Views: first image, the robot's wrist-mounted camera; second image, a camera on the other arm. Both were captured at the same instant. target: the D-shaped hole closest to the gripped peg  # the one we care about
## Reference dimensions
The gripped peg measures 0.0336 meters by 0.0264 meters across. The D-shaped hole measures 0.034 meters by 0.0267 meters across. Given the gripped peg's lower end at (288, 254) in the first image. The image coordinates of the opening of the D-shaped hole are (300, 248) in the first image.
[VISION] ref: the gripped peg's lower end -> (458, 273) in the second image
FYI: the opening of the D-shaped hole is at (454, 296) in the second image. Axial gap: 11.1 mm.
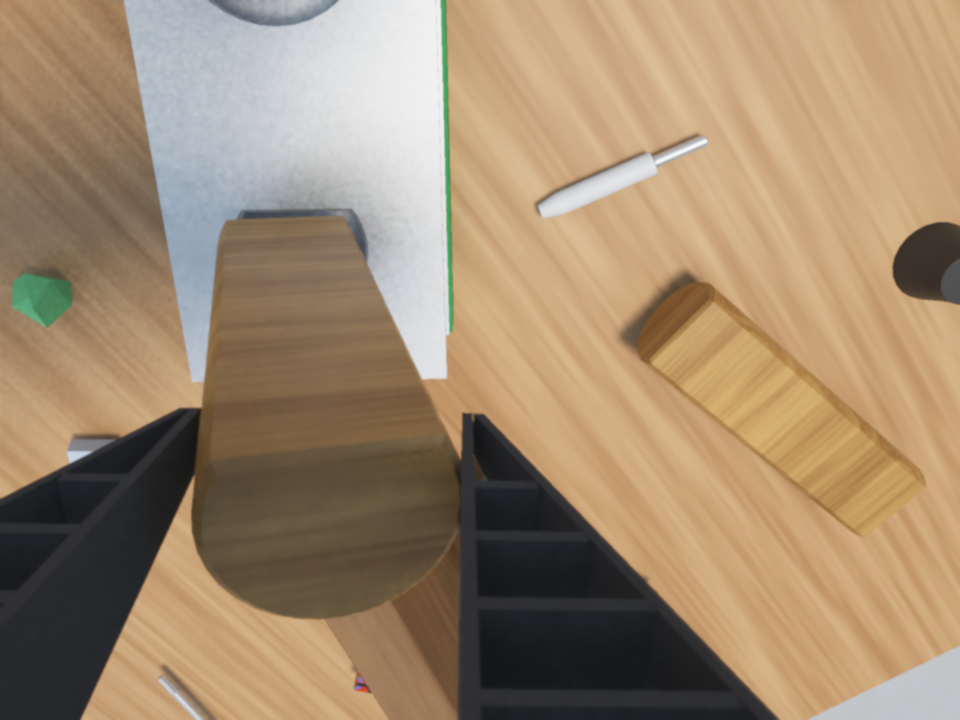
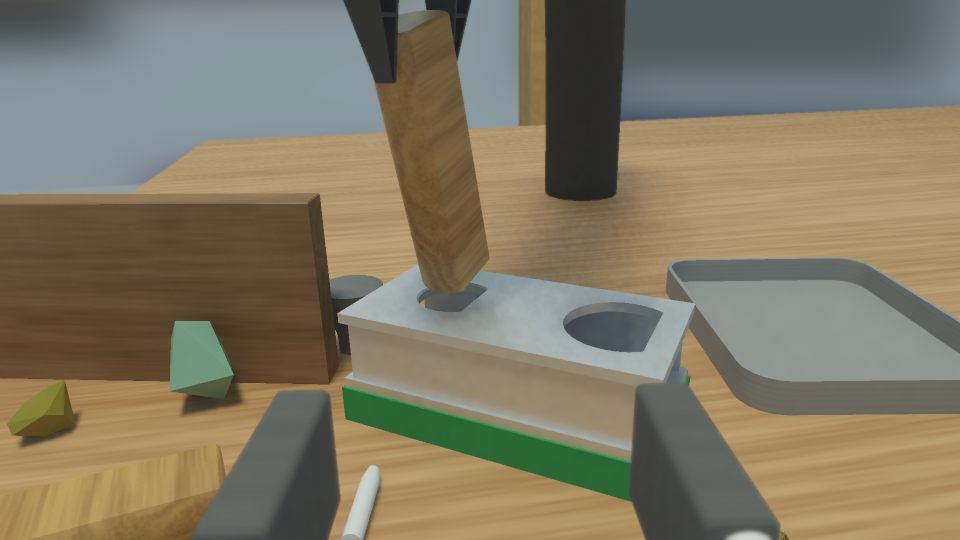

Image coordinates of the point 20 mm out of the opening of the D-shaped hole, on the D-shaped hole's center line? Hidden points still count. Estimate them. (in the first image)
(284, 272)
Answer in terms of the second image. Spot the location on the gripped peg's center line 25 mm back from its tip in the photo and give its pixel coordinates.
(448, 227)
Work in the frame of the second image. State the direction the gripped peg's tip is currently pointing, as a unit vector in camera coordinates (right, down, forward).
[0.15, 0.82, 0.55]
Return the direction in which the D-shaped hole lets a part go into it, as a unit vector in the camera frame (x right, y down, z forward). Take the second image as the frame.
[0.02, 0.94, 0.35]
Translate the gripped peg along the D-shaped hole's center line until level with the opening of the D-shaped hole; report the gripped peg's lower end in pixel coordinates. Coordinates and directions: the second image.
(459, 296)
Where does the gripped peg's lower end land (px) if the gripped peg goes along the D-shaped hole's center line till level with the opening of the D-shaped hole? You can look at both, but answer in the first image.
(297, 241)
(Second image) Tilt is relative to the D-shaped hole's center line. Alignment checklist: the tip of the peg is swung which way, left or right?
right
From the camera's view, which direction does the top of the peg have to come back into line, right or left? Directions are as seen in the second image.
Right
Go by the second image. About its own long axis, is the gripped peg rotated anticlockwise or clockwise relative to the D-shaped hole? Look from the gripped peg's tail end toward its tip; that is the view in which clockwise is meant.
Clockwise
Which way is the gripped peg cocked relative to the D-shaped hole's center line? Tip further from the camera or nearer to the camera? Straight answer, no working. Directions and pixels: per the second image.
Further
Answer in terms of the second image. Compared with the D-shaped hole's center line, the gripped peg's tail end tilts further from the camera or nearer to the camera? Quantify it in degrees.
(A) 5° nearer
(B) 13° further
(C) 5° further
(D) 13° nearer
D
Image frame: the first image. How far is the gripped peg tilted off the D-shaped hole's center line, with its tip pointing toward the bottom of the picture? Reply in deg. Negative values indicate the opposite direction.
-1
